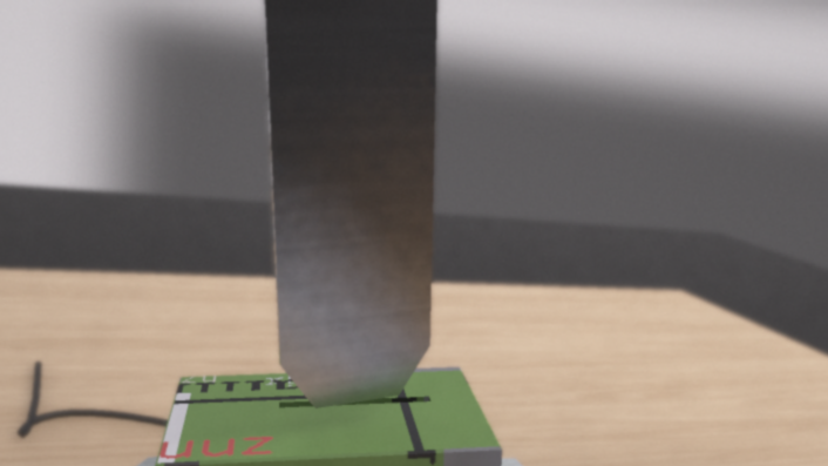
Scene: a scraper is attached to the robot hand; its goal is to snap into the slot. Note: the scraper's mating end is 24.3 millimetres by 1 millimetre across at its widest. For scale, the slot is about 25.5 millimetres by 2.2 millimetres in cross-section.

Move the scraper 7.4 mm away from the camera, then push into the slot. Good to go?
No. Twist the scraper 13° clockwise, as seen from its back end. Then make that move, and push it straight in.
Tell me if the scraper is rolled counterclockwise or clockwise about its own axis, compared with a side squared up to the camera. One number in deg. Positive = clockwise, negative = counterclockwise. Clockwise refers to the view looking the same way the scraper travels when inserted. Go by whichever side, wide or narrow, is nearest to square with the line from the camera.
-18
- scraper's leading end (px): (357, 401)
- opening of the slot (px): (355, 401)
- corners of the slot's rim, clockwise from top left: (279, 402), (429, 396), (431, 401), (279, 407)
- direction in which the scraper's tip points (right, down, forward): [-0.01, 0.94, 0.34]
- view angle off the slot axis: 65°
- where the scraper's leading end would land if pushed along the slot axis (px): (357, 421)
